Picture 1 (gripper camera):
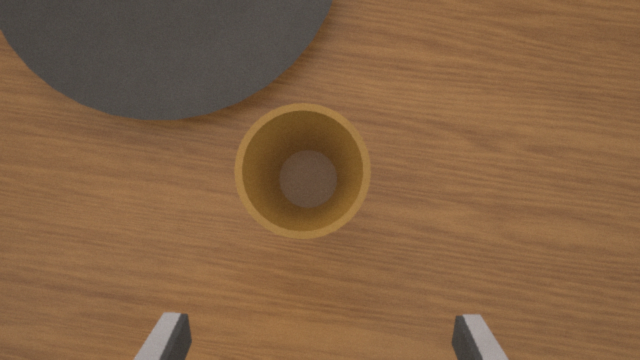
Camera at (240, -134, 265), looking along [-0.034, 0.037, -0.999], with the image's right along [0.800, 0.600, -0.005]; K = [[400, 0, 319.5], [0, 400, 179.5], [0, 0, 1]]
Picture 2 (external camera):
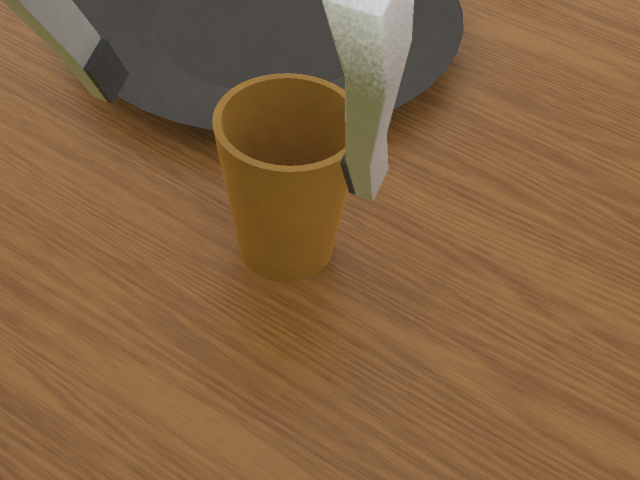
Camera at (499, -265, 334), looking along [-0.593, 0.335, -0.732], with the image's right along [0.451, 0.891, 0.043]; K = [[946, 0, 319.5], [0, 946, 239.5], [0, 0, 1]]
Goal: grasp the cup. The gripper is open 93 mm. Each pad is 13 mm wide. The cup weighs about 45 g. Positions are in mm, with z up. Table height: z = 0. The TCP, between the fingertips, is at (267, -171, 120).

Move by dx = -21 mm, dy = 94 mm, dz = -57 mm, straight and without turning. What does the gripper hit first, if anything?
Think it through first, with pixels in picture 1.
Path of the gripper's tip: (321, 328) to (398, 116)
Height above the table: 120 mm to 64 mm
After 100 mm, a finger hits the cup at (280, 119).
Answer: The cup
